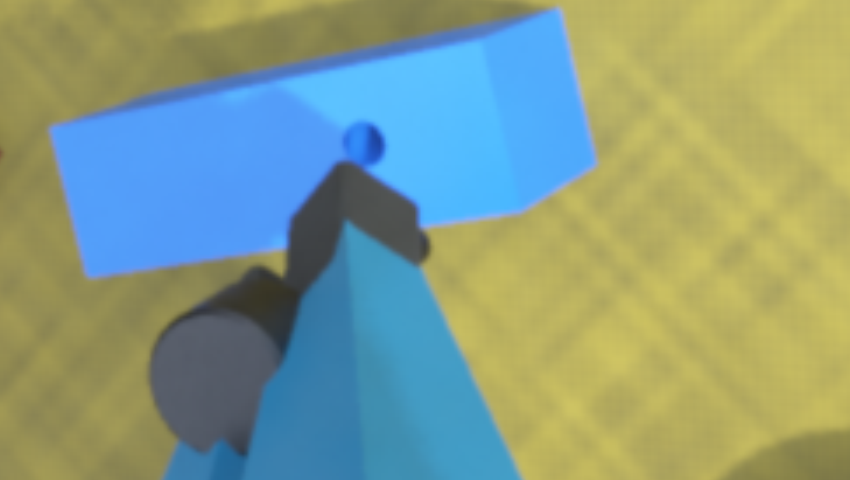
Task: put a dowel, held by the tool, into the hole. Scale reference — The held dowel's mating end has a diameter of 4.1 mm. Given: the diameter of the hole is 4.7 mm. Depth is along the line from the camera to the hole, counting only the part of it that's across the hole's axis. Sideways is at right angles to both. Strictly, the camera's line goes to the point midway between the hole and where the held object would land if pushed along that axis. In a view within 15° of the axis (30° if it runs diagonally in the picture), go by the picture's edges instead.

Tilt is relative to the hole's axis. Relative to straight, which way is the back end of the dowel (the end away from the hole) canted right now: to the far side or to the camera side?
Camera side

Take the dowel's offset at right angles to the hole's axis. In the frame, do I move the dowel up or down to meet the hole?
up

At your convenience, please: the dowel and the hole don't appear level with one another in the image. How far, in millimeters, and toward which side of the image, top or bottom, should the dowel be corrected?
Toward the top, 10.8 mm

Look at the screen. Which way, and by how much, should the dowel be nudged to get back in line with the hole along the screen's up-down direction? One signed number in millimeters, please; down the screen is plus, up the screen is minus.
-10.8 mm
